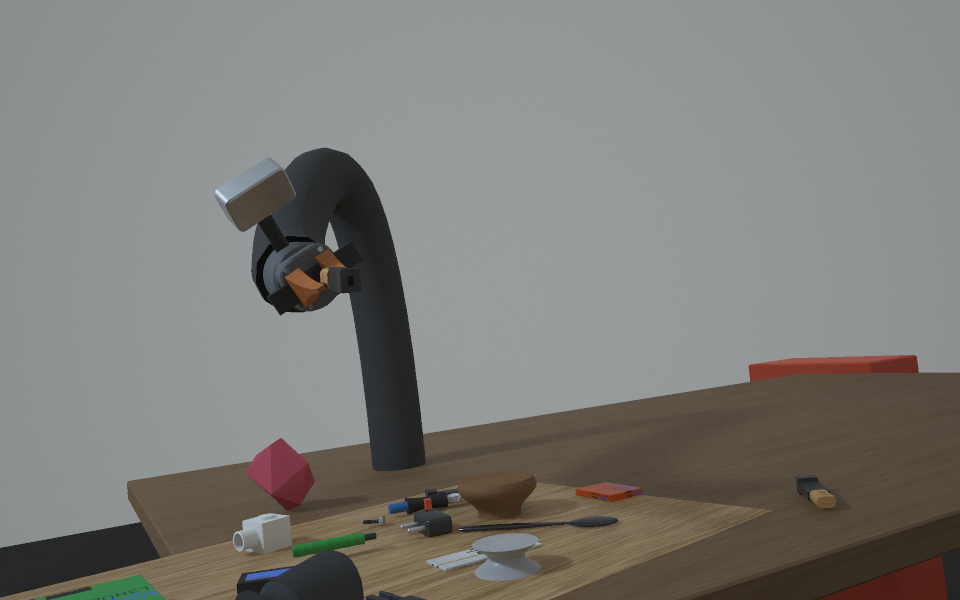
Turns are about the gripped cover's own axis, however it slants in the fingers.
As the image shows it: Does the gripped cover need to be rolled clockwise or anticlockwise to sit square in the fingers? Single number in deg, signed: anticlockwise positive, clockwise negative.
30
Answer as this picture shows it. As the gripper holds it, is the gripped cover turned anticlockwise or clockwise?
Clockwise
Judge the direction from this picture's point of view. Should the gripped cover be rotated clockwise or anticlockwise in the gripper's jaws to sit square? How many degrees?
Anticlockwise, 30°
